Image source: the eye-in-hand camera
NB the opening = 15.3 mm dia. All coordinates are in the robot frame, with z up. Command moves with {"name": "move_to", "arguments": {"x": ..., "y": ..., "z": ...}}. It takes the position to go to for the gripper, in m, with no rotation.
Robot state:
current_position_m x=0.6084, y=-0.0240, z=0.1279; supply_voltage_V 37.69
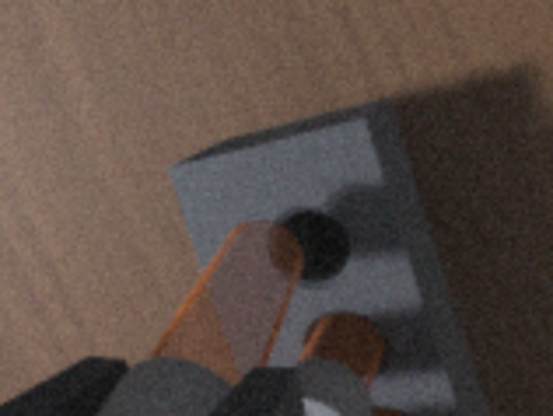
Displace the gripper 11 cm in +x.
{"name": "move_to", "arguments": {"x": 0.7184, "y": -0.0240, "z": 0.1279}}
